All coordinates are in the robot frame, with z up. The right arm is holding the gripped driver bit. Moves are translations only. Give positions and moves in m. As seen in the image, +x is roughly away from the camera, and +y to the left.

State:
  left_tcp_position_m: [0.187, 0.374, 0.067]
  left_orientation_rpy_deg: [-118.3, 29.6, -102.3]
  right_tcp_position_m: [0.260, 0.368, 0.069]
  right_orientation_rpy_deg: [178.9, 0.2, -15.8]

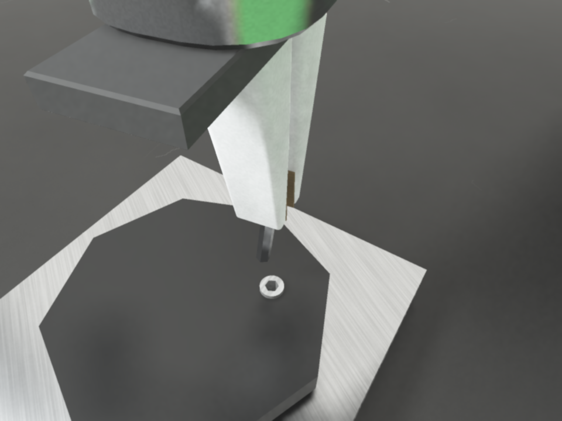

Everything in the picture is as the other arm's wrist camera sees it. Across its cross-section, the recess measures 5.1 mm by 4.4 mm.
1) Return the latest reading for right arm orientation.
[178.9, 0.2, -15.8]
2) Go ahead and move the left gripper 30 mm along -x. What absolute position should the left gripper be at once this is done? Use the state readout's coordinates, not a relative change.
[0.157, 0.374, 0.067]
